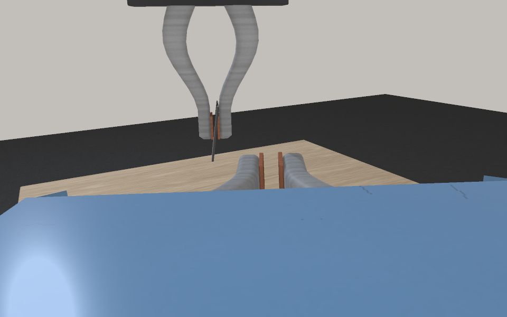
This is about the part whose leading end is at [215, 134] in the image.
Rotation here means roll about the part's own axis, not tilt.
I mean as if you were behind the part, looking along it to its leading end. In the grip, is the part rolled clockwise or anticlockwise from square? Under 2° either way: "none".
Anticlockwise
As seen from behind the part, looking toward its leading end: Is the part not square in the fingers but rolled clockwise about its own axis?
No
